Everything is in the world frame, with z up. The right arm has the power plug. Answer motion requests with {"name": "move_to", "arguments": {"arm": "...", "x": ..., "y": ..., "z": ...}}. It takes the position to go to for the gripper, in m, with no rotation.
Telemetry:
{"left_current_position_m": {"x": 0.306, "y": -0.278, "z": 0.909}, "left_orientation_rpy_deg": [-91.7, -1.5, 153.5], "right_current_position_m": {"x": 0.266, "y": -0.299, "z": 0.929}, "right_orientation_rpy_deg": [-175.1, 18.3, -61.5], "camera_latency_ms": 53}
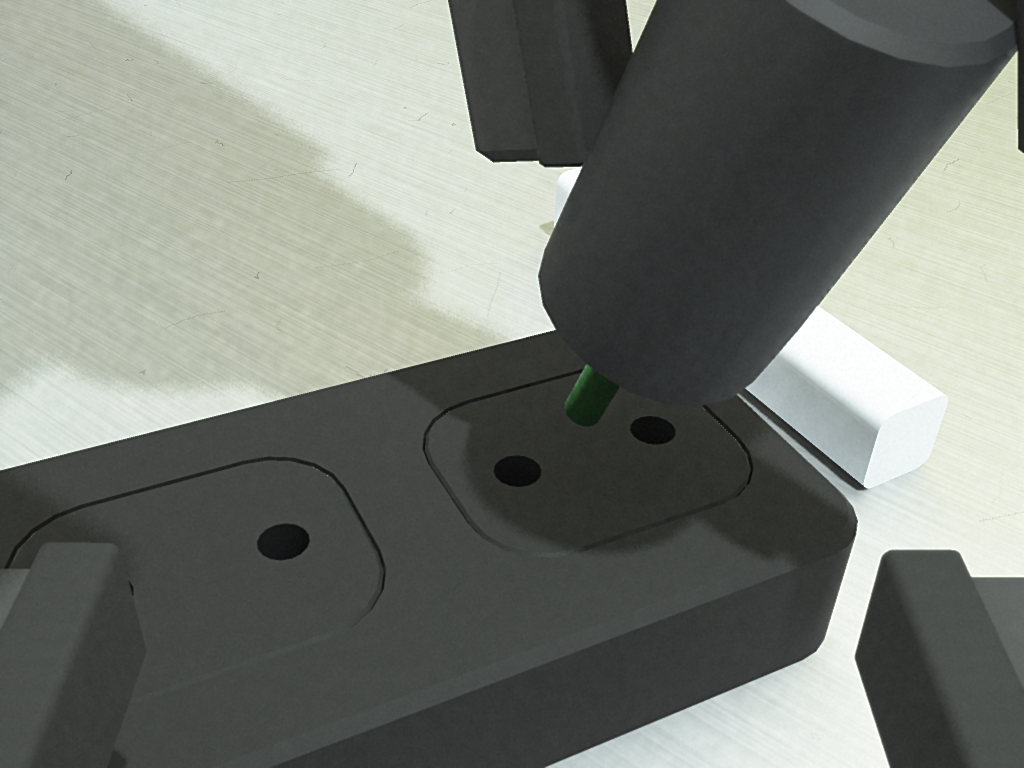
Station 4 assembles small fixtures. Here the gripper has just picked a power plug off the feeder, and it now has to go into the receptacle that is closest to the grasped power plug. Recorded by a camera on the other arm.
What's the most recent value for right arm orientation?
[-175.1, 18.3, -61.5]
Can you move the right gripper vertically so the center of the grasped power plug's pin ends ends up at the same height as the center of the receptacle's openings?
{"name": "move_to", "arguments": {"arm": "right", "x": 0.266, "y": -0.299, "z": 0.918}}
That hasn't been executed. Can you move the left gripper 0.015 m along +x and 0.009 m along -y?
{"name": "move_to", "arguments": {"arm": "left", "x": 0.321, "y": -0.287, "z": 0.909}}
